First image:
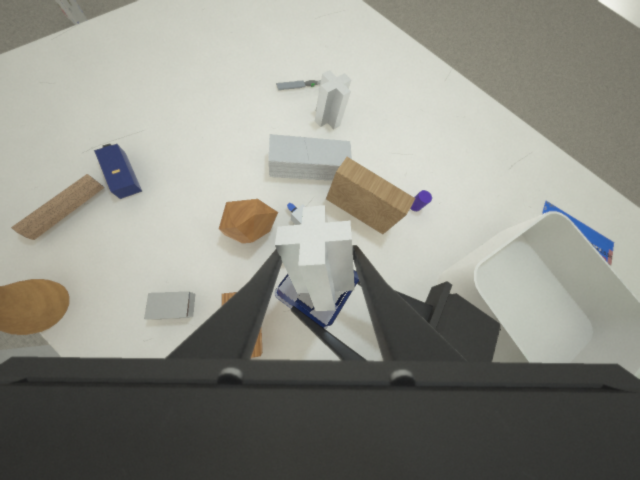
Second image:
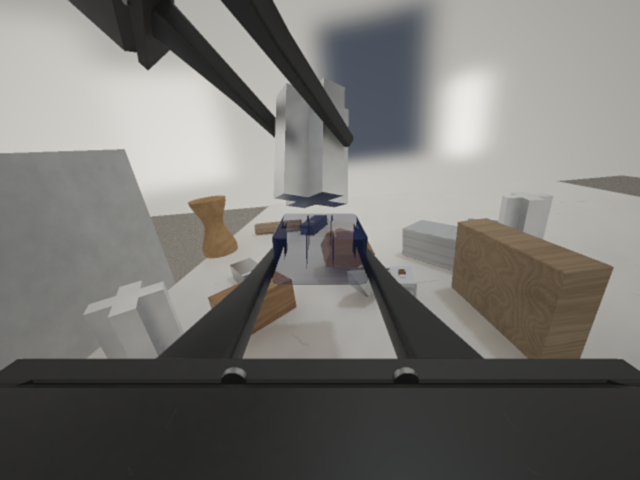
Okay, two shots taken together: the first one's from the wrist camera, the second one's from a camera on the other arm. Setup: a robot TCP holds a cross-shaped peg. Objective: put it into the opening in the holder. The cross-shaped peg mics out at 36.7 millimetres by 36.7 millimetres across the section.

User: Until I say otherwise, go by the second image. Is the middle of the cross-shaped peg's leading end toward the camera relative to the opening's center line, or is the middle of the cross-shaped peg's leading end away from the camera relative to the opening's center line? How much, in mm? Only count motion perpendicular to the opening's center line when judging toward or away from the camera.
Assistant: 2 mm toward
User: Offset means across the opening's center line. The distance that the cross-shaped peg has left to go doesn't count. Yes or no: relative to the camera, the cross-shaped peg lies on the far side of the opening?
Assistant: No
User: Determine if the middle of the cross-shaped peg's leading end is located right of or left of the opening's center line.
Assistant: left
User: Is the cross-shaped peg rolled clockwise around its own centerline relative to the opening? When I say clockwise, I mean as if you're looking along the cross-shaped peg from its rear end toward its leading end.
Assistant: no
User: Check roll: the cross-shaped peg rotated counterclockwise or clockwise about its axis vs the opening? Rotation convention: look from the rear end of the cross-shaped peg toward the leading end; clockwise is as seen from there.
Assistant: counterclockwise
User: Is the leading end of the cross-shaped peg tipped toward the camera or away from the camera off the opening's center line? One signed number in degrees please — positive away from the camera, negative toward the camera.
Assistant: -24.8
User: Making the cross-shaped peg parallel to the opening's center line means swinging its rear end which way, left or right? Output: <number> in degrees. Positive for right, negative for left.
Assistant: -1.2
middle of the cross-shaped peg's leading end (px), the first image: [325, 283]
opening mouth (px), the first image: [321, 281]
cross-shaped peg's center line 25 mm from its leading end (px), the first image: [320, 262]
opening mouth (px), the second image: [319, 224]
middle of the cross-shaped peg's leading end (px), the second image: [312, 201]
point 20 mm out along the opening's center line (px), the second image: [319, 186]
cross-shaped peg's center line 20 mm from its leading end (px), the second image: [312, 162]
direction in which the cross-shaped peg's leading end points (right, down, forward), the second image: [-0.01, 1.00, -0.07]
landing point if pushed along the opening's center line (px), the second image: [312, 225]
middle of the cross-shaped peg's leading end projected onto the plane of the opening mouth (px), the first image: [321, 287]
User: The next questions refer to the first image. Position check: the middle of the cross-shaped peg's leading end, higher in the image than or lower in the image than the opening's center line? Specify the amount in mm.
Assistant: 5 mm lower
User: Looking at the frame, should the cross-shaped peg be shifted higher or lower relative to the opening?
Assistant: Higher
